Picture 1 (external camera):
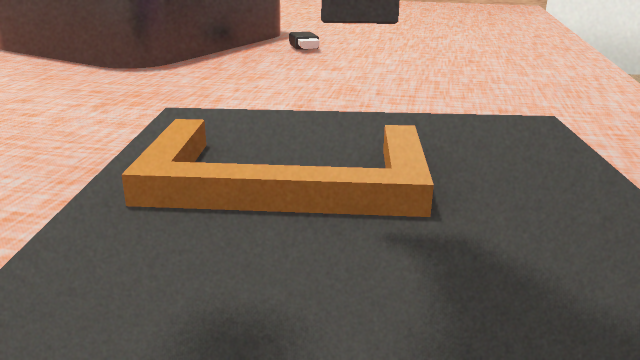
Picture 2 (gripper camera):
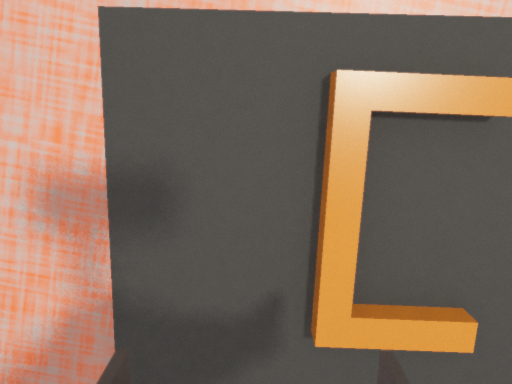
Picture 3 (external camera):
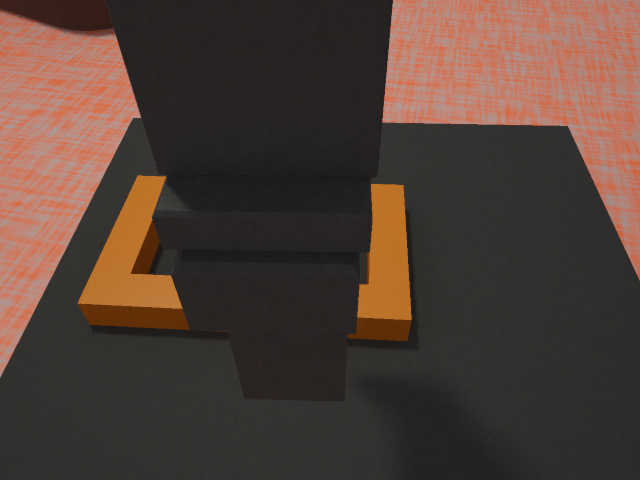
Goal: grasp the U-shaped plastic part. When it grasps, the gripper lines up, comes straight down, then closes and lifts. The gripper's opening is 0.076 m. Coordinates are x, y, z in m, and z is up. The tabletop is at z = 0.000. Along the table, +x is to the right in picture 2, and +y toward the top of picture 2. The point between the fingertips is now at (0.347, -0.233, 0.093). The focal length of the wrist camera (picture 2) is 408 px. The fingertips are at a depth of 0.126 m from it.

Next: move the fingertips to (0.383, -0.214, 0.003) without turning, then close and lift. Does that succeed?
Yes

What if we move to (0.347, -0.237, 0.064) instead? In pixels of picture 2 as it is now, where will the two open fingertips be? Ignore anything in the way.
(154, 337) and (354, 338)

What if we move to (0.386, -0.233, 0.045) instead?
(255, 304) and (435, 305)

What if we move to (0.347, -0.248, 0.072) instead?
(150, 375) and (358, 377)

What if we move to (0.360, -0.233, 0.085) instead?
(177, 361) and (409, 363)
